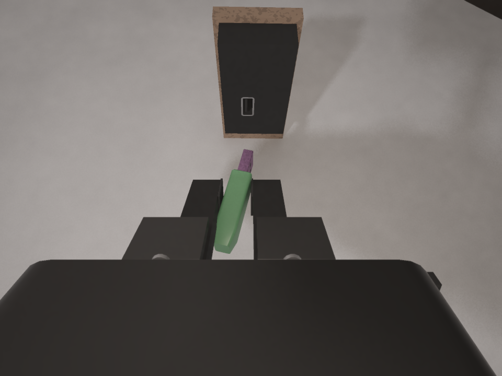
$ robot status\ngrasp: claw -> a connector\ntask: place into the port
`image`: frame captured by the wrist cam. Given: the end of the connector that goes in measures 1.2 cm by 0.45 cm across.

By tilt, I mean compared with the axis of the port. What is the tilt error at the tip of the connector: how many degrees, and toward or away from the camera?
2° away from the camera
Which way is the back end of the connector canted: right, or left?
It's canted left.
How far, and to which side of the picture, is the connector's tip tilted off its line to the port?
13° to the right
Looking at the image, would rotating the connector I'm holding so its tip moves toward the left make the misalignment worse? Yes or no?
No
